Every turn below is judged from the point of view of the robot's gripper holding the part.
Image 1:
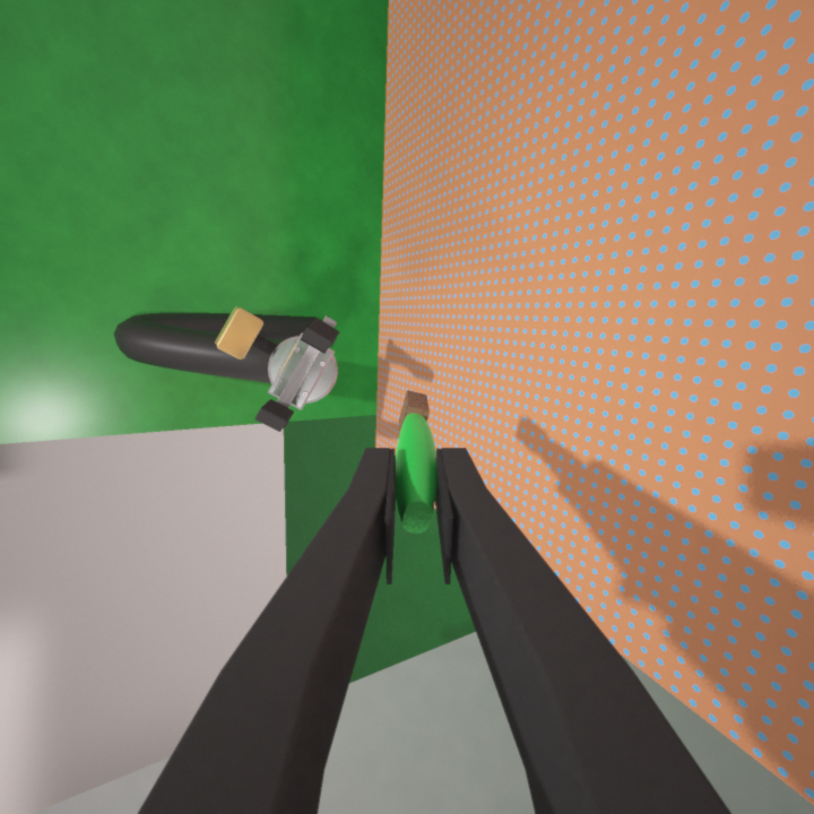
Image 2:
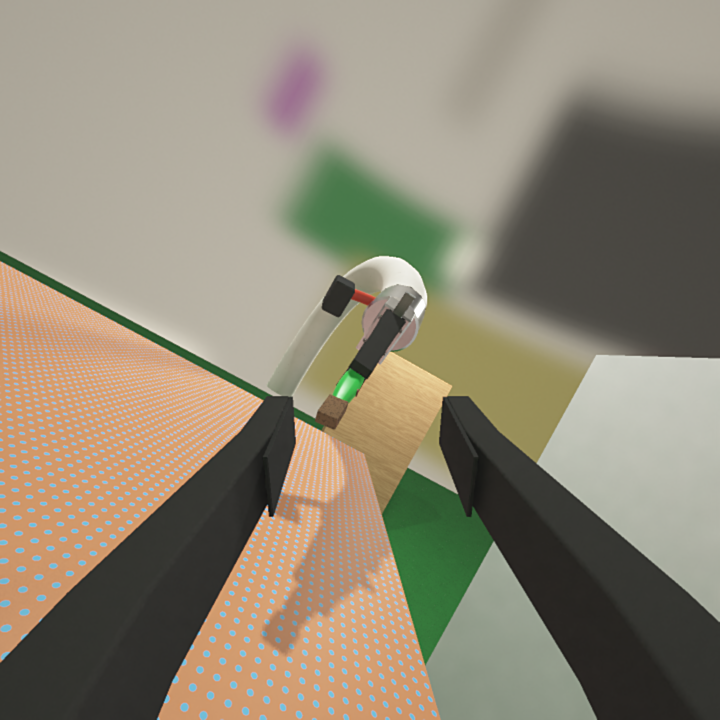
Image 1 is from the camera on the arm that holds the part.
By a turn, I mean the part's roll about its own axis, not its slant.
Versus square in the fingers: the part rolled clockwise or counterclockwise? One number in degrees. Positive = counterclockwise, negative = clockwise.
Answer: -14.5
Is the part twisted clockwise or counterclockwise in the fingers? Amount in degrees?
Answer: Clockwise, 14.5 degrees
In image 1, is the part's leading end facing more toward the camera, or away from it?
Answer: Away
